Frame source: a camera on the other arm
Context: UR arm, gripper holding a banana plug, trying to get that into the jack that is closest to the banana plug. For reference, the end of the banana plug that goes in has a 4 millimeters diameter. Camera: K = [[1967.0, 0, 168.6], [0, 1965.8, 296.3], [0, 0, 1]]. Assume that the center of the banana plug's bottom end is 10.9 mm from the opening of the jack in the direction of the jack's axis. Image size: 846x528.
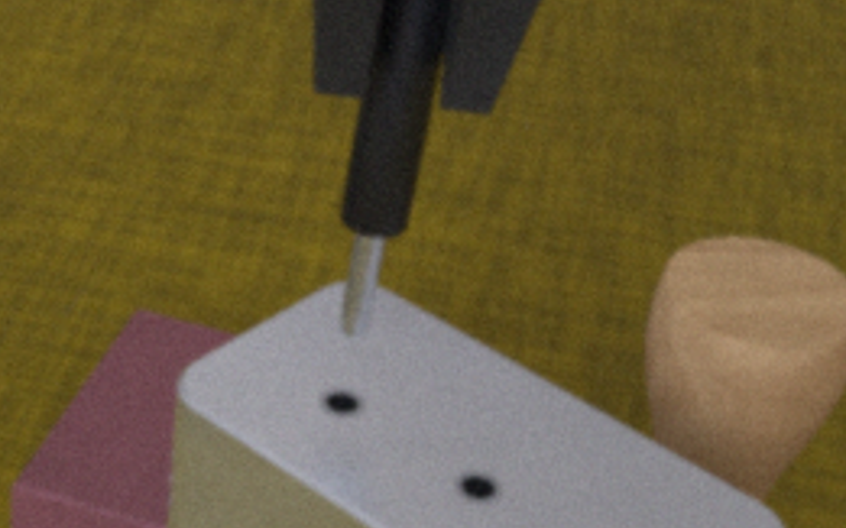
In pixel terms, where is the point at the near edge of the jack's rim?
(340, 413)
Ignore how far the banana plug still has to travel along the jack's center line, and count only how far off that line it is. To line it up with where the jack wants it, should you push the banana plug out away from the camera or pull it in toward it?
Pull in
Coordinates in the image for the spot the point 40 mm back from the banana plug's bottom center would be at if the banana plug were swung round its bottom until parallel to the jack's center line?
(388, 64)
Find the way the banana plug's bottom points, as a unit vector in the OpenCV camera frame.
[-0.10, 0.81, 0.58]
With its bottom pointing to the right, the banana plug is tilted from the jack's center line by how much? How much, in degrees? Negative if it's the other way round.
-3
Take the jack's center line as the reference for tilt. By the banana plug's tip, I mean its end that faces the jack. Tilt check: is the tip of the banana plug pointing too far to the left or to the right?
left
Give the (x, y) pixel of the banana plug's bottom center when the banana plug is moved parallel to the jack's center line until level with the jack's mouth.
(343, 397)
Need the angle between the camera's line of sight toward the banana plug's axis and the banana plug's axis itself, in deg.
54°
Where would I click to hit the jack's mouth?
(342, 403)
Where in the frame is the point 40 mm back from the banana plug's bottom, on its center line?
(403, 66)
